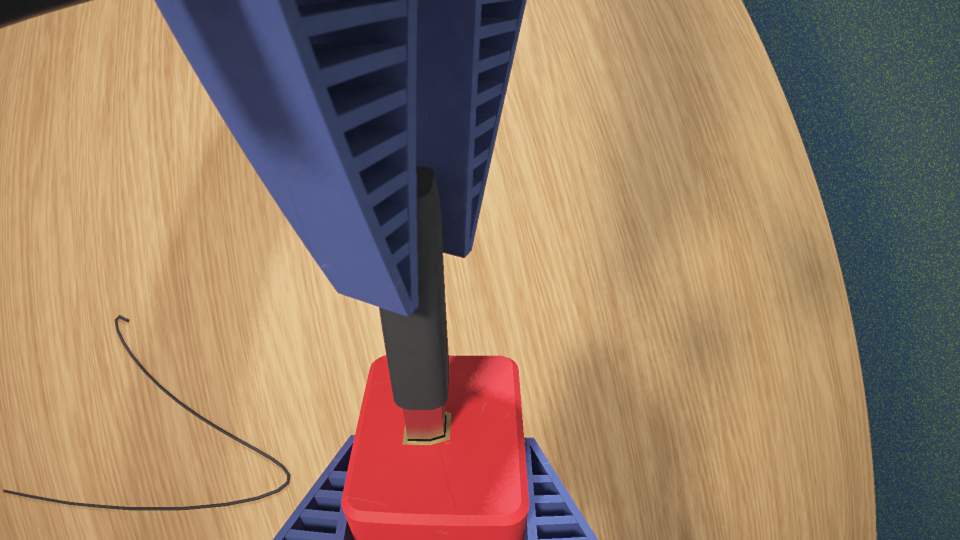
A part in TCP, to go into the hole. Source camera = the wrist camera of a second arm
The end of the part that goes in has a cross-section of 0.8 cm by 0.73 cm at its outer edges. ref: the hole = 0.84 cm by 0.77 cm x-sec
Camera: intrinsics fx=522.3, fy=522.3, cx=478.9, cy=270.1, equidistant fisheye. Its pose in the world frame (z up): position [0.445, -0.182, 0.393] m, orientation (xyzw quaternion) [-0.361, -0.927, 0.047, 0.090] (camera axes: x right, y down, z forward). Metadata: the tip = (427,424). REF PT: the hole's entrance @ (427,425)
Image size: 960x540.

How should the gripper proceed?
It's lined up and straight, so guide it straight in.
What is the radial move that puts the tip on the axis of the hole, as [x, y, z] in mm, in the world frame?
[0.0, 0.1, 0.1]
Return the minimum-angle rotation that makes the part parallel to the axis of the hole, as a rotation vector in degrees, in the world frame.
[0, 0, 0]
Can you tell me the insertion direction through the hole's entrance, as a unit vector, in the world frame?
[0.44, 0.60, -0.66]
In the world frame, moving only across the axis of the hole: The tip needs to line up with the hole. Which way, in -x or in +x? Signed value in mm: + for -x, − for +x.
0.0
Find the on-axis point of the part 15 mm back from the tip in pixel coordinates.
(421,373)
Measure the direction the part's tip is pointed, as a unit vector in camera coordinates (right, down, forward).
[0.01, 0.84, 0.55]
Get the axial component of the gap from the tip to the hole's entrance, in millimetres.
0.2
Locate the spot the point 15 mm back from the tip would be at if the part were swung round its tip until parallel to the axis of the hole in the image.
(421,373)
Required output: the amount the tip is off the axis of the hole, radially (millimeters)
0.2
